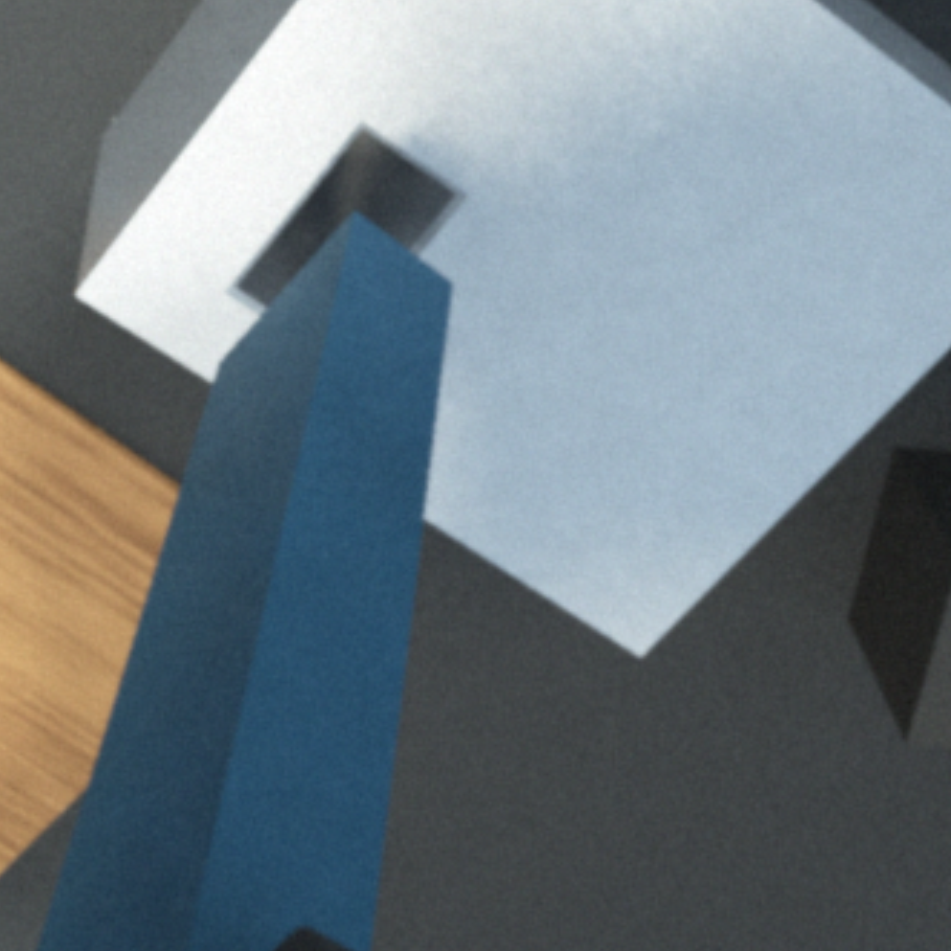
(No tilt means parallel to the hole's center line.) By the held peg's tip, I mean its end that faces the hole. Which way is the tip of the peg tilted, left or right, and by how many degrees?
Right, 8.8 degrees
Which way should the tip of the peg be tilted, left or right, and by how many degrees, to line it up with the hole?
Left, 8.8 degrees
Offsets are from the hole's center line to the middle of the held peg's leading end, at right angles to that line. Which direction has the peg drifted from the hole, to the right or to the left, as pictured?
It has drifted to the left.
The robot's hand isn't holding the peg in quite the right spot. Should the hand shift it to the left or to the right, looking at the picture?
It should shift it to the right.
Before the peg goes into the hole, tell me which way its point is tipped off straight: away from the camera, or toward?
Toward
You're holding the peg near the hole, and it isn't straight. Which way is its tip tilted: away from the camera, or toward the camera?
toward
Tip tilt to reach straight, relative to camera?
2.5° away from the camera.
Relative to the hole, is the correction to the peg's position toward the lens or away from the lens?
Away from the lens
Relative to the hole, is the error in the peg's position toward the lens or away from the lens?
Toward the lens
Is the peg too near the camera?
Yes
